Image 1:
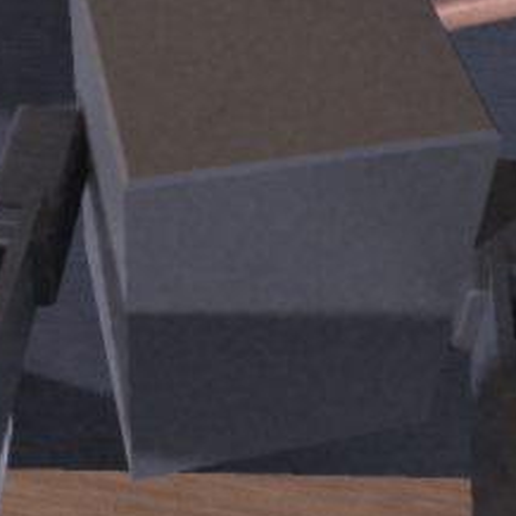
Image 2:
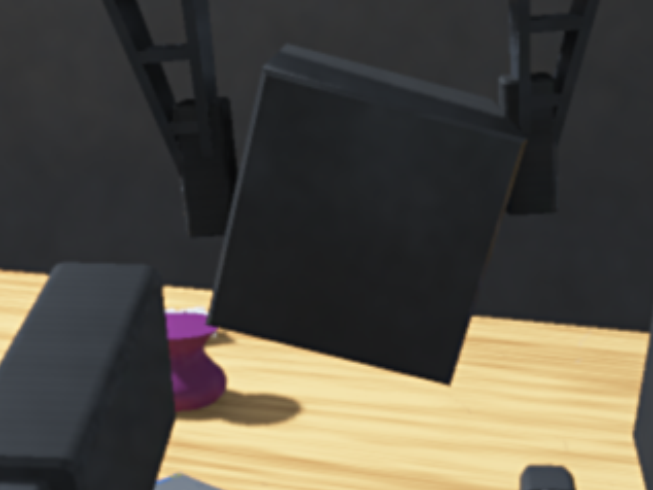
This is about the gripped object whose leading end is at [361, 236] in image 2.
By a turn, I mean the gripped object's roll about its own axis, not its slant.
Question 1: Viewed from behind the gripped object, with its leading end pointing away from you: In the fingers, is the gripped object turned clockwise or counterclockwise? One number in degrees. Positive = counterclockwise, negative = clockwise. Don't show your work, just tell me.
19
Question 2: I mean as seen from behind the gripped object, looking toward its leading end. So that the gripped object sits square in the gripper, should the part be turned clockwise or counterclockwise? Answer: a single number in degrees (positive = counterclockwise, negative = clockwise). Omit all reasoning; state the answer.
-19
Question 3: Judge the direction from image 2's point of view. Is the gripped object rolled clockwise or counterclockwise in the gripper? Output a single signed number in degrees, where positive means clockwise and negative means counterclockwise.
19
